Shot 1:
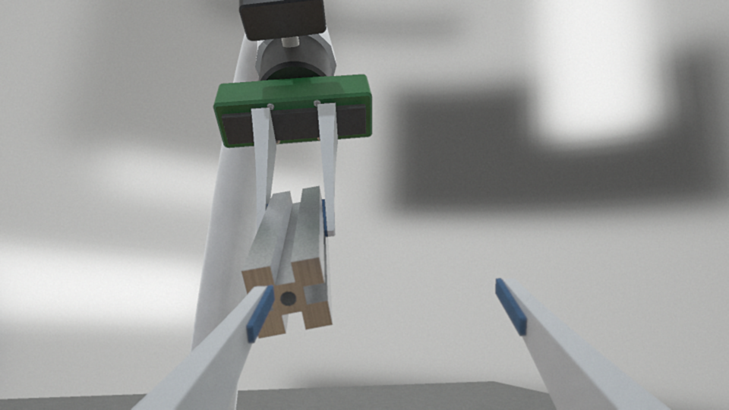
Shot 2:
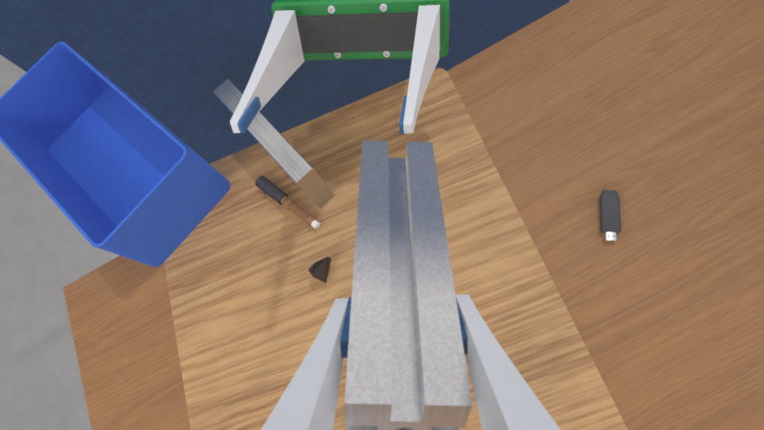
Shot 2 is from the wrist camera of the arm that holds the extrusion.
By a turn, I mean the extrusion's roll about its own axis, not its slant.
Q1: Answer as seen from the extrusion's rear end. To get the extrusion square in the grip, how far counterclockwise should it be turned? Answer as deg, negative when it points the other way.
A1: 5
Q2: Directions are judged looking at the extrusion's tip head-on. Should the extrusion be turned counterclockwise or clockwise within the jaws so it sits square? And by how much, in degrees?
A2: Clockwise, 5 degrees
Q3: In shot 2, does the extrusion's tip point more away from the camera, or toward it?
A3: Away
